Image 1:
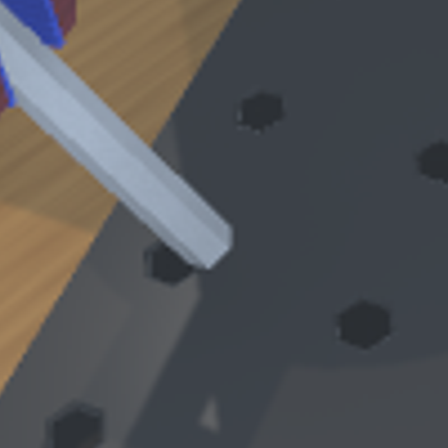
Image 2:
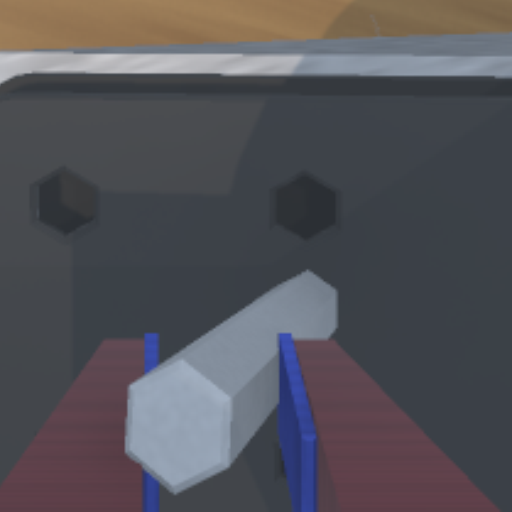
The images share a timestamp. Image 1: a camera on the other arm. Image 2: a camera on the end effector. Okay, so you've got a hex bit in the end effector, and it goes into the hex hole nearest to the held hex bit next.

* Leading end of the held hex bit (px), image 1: x=211, y=246
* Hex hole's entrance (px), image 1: x=173, y=259
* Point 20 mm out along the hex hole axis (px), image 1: x=139, y=179
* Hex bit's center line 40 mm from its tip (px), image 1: x=41, y=85
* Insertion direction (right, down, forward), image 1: [0.19, 0.65, 0.73]
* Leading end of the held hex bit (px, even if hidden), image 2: x=307, y=305
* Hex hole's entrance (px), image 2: x=305, y=210
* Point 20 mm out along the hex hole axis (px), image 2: x=308, y=283
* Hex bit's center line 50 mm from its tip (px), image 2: x=227, y=379
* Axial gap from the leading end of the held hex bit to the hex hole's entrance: 7.3 mm
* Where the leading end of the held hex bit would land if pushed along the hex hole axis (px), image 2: x=306, y=278
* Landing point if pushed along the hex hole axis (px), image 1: x=221, y=275

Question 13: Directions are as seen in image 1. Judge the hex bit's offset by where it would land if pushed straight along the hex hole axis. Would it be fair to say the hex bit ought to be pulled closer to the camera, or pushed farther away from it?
pushed

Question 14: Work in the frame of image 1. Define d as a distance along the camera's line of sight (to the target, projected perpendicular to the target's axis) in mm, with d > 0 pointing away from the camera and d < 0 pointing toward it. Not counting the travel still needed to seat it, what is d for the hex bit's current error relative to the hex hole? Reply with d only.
-5.8

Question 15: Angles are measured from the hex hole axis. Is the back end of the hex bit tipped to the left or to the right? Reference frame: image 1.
left

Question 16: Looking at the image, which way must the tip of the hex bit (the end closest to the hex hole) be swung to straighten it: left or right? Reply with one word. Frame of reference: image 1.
left

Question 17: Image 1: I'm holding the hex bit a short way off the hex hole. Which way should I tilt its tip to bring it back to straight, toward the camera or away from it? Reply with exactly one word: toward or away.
away

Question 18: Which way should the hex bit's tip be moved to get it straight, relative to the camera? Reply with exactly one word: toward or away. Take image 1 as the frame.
away

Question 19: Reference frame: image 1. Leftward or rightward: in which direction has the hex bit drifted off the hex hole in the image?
Rightward

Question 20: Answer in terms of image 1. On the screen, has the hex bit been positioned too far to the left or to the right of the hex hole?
It has been positioned too far to the right.
